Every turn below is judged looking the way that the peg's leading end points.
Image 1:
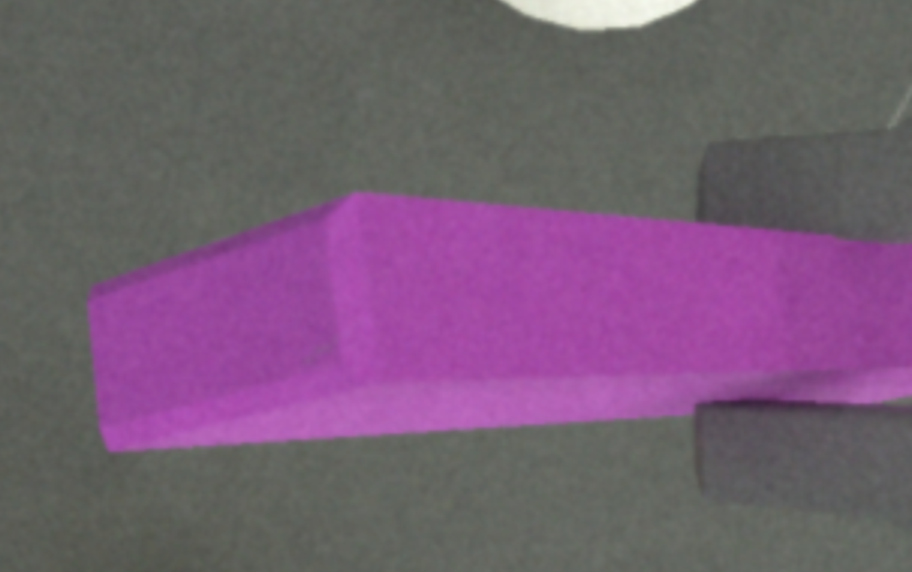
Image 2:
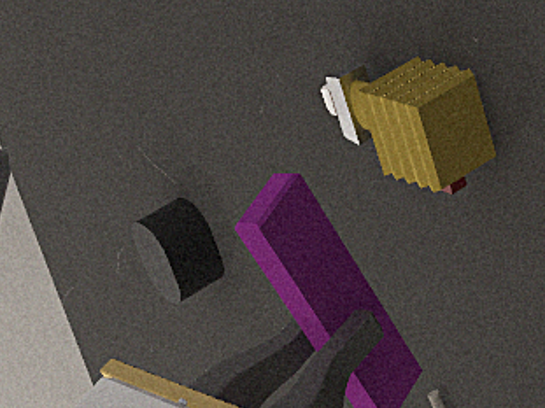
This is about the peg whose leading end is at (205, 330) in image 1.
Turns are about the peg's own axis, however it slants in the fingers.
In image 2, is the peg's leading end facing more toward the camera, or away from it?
Toward
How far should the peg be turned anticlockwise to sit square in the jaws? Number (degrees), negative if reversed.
11
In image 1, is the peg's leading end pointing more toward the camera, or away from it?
Toward
